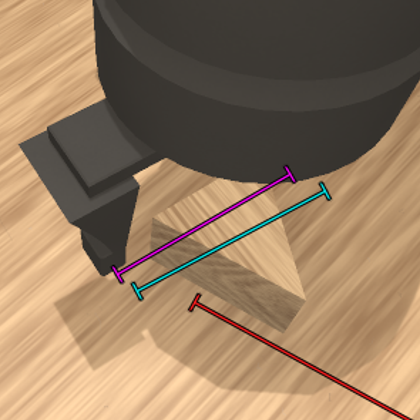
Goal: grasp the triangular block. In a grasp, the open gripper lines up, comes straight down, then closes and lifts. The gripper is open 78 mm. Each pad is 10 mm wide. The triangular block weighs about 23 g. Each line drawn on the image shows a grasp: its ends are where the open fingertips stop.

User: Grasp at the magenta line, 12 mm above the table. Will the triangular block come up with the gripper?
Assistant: Yes
